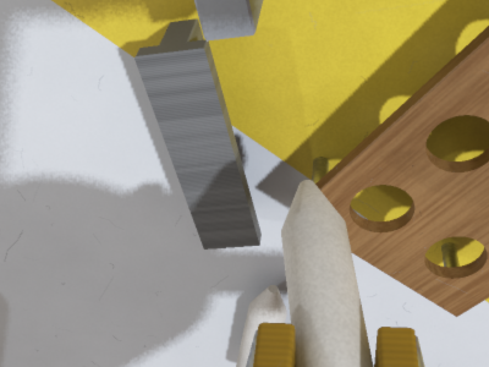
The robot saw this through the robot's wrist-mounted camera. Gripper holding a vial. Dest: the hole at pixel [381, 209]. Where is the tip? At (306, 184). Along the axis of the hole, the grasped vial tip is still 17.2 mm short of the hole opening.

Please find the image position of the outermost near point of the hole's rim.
(382, 184)
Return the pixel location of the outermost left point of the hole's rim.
(349, 209)
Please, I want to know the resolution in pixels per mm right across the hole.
3.7
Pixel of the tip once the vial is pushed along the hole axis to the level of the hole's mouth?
(310, 140)
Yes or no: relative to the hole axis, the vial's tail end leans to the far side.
Yes
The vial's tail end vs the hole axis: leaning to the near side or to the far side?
Far side
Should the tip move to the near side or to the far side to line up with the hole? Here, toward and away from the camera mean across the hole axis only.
Far side
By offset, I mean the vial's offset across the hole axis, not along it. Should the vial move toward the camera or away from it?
away
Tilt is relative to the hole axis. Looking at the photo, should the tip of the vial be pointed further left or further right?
It should be pointed further right.
